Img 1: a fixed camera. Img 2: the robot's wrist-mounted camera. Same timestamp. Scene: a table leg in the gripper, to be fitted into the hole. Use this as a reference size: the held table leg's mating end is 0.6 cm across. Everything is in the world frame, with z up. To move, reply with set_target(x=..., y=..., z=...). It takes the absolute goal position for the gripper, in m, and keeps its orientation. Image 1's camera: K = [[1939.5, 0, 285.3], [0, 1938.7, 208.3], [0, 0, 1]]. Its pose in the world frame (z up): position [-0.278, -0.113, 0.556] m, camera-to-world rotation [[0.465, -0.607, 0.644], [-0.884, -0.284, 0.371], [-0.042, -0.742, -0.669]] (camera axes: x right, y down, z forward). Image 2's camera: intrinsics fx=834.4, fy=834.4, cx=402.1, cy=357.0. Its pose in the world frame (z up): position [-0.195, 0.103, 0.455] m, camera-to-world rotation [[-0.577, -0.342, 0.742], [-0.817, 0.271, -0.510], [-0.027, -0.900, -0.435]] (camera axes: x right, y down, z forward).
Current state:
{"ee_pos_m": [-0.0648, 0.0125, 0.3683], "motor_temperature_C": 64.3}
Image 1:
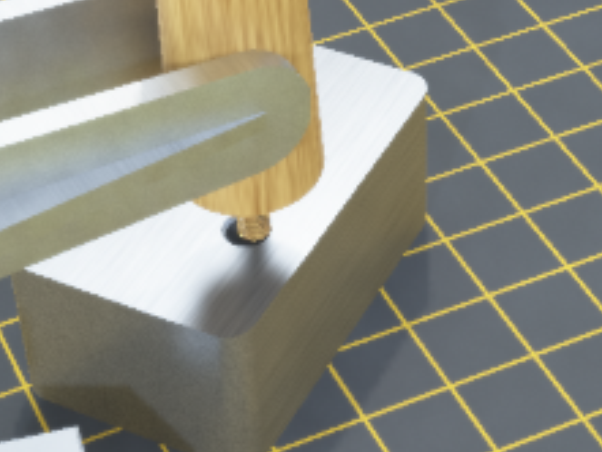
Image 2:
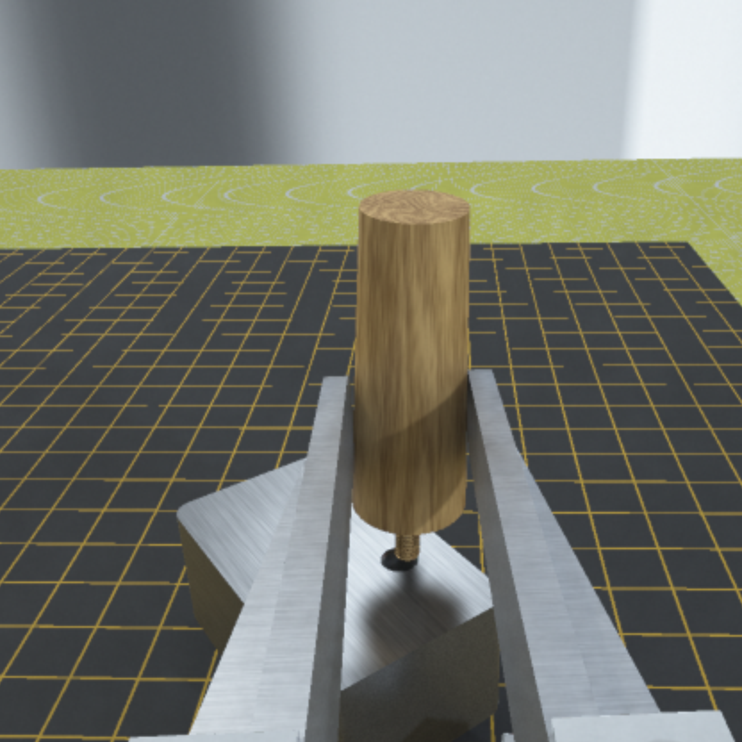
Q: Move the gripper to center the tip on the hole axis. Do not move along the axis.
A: set_target(x=-0.0643, y=0.0145, z=0.3683)
